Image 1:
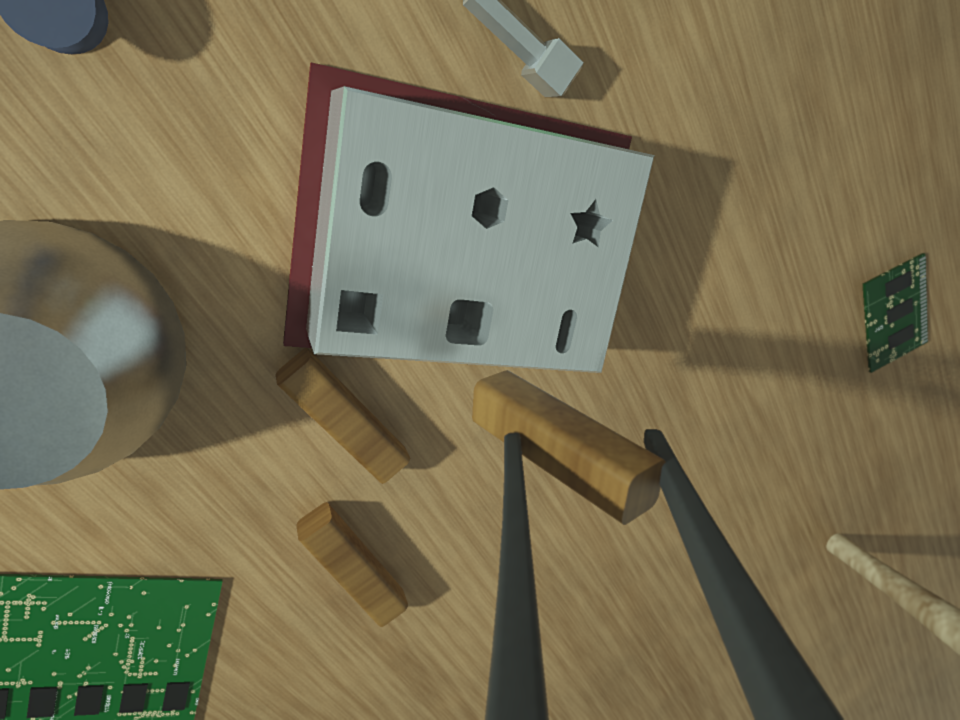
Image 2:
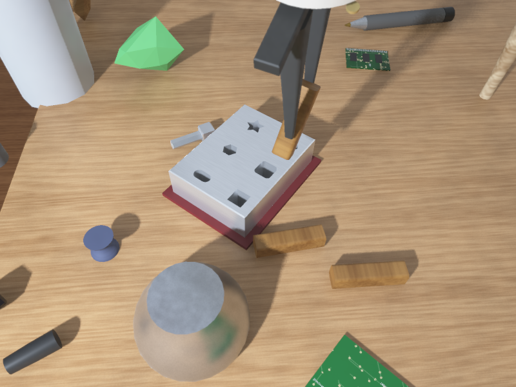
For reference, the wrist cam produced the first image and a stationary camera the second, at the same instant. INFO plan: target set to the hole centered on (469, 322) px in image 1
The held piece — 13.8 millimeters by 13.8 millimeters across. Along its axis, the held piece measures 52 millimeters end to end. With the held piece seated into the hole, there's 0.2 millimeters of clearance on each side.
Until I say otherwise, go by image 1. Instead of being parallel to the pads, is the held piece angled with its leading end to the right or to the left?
Left
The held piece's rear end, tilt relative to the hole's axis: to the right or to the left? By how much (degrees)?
Right, 21 degrees
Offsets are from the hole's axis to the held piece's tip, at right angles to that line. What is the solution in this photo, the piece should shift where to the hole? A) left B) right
B
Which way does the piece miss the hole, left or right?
left
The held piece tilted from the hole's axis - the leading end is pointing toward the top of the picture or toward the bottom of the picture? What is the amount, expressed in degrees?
Up, 8 degrees
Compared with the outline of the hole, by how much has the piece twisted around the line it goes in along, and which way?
Anticlockwise, 11°.
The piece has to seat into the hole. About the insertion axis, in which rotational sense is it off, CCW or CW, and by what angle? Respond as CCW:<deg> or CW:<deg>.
CCW:11
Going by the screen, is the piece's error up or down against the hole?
The error is down on the screen.
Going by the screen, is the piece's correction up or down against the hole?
The correction is up on the screen.
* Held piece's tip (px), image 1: (492, 396)
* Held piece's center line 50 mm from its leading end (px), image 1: (637, 488)
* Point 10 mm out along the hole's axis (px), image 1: (480, 332)
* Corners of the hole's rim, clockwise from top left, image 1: (451, 298), (494, 302), (486, 346), (444, 342)
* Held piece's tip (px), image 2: (282, 152)
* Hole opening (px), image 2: (265, 169)
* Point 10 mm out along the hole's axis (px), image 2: (266, 161)
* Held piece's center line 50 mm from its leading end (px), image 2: (308, 87)
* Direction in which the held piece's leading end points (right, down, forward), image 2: [-0.29, 0.77, 0.56]
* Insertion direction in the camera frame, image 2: [-0.02, 0.61, 0.80]
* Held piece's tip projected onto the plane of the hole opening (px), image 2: (280, 177)
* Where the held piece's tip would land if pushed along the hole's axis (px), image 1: (461, 363)
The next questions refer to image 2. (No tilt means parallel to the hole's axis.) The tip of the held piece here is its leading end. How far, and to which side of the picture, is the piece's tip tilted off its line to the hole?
14° to the left
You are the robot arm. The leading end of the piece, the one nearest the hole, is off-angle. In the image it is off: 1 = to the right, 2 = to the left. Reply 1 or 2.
2
